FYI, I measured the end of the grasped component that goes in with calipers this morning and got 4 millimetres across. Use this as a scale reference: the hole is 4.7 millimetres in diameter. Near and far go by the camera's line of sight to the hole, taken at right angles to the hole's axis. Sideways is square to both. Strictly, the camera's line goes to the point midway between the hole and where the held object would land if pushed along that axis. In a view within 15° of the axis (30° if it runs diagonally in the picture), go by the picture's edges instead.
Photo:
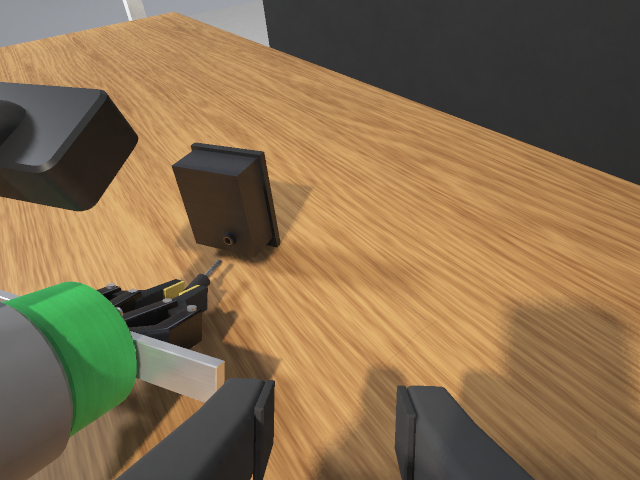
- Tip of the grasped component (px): [220, 261]
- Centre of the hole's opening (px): [227, 240]
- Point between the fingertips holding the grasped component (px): [191, 294]
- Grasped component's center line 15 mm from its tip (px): [206, 276]
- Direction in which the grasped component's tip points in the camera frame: [0.39, -0.56, 0.73]
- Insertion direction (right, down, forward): [0.42, -0.58, 0.70]

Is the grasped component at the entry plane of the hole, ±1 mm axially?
No
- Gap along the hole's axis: 11.3 mm
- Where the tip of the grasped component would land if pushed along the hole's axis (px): [230, 250]

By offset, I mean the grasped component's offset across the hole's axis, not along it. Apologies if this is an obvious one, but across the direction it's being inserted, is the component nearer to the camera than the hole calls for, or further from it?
further

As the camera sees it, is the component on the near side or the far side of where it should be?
the far side
